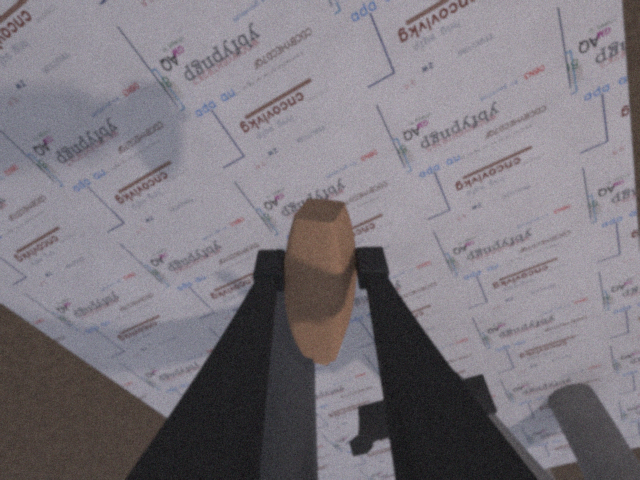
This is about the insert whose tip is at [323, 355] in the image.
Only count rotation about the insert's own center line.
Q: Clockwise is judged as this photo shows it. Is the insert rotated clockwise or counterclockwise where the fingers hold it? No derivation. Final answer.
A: Clockwise

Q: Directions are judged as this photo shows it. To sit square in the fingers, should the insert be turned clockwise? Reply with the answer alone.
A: No
